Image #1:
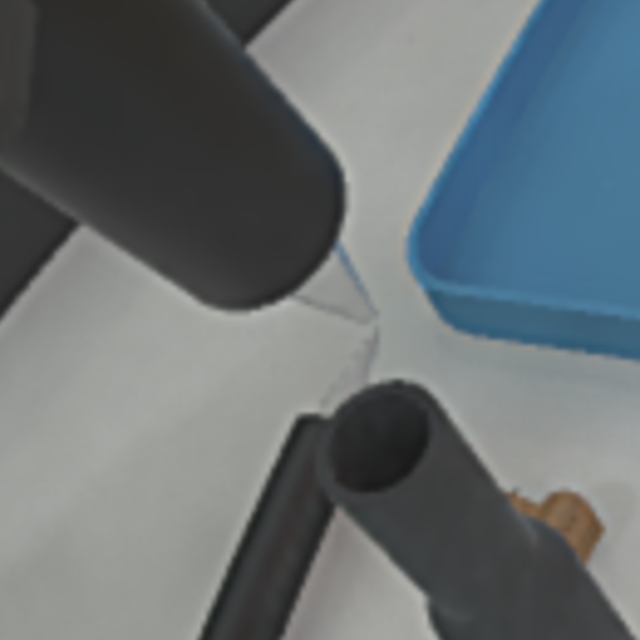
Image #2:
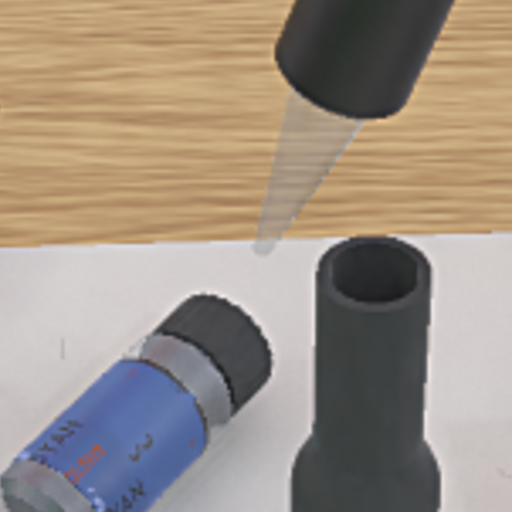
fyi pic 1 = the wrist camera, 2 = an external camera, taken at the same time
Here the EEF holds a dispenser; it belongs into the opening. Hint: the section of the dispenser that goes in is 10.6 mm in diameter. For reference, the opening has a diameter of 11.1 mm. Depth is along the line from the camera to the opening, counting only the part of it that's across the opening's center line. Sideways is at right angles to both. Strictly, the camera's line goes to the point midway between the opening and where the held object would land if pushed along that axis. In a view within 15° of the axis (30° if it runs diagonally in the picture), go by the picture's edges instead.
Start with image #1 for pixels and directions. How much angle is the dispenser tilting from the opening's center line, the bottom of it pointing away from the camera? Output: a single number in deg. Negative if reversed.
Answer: 18
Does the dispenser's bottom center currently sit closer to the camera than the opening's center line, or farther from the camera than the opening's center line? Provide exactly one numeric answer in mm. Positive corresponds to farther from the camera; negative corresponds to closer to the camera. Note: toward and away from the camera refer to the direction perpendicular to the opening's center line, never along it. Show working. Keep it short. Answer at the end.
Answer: Image #1: bottom at (366, 314), opening at (378, 442)
Image #2: bottom at (260, 250), opening at (374, 272)
Let g be the gap along the axis, d the offset away from image #1's camera, and s the offset to the right in image #1
s ≈ 6.7 mm
In image #1 it looks 10.8 mm out along the axis: 0.65 g + 0.76 d - 0.03 s = 10.8
In image #2 it looks 2.1 mm out along the axis: 0.75 g - 0.32 d + 0.58 s = 2.1
Solving: g = 2.8 mm, d = 12.1 mm
Answer: 12.1
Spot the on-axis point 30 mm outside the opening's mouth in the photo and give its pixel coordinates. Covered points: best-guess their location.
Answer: (227, 255)
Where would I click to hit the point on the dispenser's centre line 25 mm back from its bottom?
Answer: (266, 226)
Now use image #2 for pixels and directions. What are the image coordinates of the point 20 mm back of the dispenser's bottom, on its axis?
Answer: (318, 123)
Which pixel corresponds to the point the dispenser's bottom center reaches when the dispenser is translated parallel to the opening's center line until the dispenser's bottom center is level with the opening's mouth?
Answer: (260, 268)
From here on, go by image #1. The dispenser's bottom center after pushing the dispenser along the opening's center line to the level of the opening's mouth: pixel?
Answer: (377, 329)
